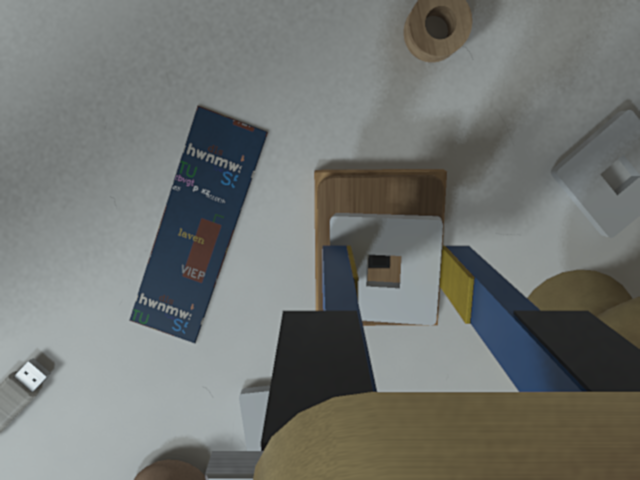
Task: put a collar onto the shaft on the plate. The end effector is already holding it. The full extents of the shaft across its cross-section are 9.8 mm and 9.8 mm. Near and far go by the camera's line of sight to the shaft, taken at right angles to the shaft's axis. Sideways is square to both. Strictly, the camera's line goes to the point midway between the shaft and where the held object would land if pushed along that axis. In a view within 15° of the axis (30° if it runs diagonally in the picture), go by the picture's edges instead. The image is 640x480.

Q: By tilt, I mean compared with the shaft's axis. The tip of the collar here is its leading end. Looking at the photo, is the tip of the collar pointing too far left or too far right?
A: It's pointing too far right.
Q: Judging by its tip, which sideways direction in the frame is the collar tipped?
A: Right
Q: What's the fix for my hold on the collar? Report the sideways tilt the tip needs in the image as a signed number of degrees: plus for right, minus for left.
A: -9°
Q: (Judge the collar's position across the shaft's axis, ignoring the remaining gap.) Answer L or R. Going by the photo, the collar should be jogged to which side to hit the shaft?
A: L
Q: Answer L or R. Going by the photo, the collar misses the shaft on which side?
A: R
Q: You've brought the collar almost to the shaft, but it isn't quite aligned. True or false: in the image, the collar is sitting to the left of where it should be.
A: False
